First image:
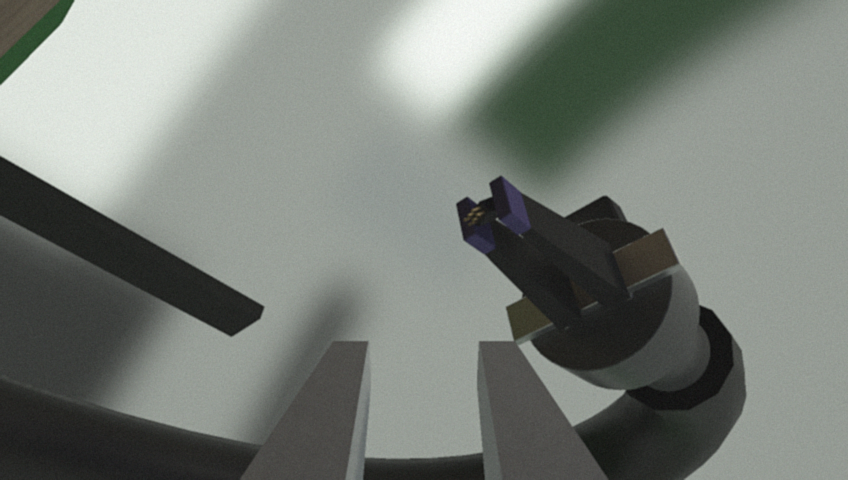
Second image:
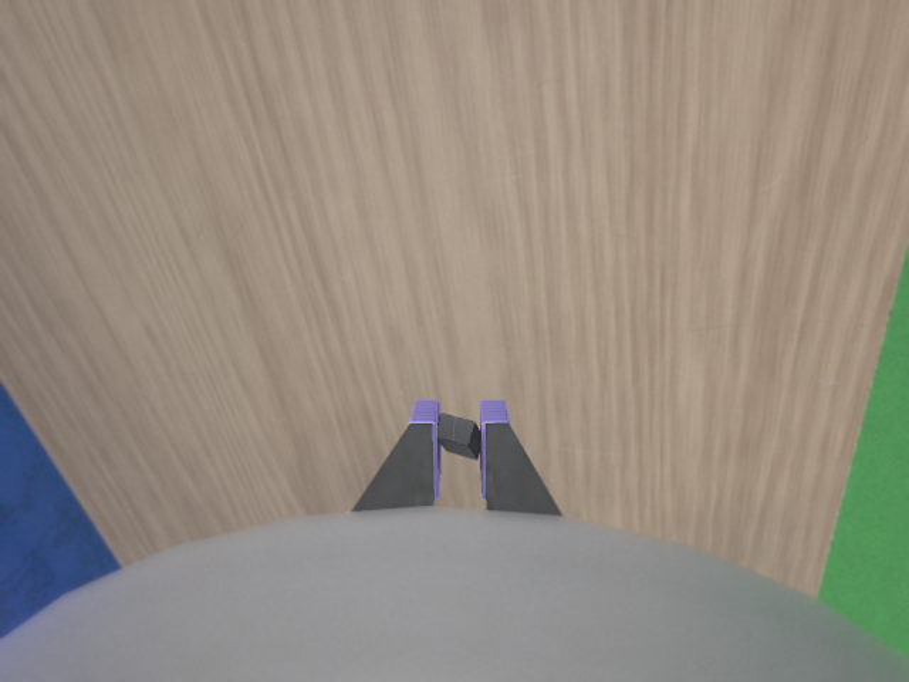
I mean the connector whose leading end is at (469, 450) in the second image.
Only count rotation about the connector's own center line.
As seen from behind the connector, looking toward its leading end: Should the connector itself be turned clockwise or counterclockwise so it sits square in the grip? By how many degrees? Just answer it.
counterclockwise, 17.5°
